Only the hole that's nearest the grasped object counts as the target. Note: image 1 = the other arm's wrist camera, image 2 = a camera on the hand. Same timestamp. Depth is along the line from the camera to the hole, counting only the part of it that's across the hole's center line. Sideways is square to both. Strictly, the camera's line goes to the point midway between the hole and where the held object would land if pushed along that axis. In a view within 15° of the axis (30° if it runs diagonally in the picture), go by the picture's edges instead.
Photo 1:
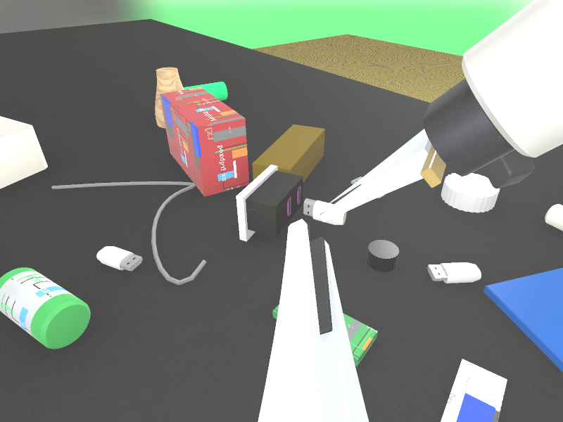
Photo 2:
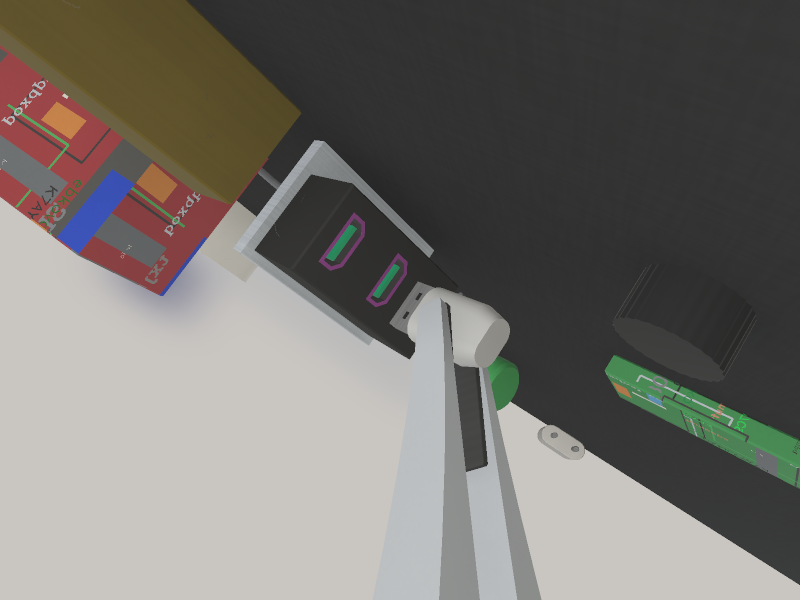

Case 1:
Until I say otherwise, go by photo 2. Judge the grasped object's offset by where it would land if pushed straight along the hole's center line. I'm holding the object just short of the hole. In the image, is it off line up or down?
down
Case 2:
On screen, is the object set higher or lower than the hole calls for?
lower
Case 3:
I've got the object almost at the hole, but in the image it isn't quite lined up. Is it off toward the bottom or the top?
bottom
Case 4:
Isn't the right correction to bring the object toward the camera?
No
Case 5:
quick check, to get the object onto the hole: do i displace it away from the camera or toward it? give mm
away from the camera, 1.0 mm
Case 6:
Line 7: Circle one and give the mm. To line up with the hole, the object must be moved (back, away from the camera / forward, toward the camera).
Back, away from the camera, 1.0 mm
